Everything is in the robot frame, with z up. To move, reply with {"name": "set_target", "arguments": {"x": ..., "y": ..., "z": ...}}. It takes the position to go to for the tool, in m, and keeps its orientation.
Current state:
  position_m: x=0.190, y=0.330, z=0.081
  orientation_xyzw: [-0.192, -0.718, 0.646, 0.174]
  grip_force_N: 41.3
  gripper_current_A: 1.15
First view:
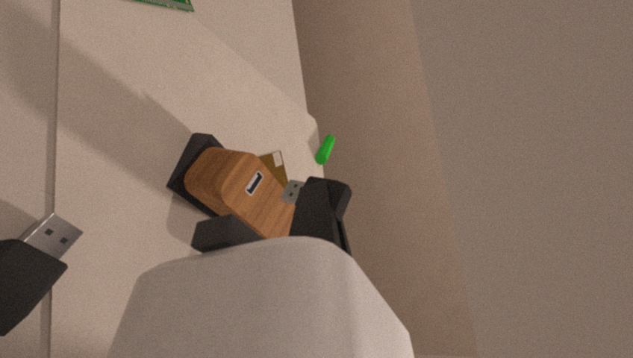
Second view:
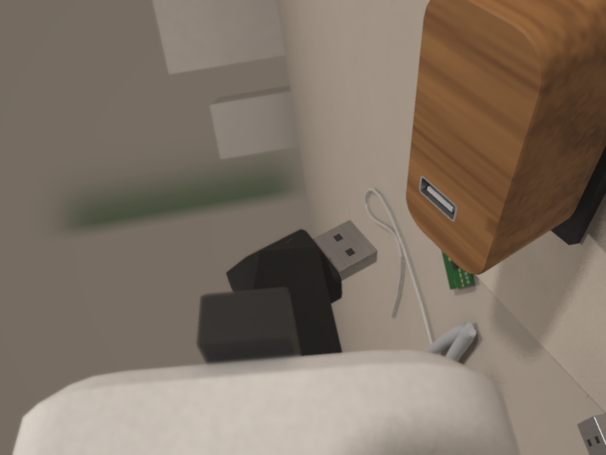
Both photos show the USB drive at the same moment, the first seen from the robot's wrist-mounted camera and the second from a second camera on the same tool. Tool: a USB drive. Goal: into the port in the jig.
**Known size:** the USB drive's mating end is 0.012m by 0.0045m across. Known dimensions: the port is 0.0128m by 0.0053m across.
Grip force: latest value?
41.3 N

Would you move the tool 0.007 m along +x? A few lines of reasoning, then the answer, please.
Now at x=0.190, y=0.330, z=0.081
Move by x=0.007, y=0.000, z=0.000
x: 0.190 + 0.007 = 0.197
y: 0.330 + 0.000 = 0.330
z: 0.081 + 0.000 = 0.081
Answer: {"name": "set_target", "arguments": {"x": 0.197, "y": 0.330, "z": 0.081}}
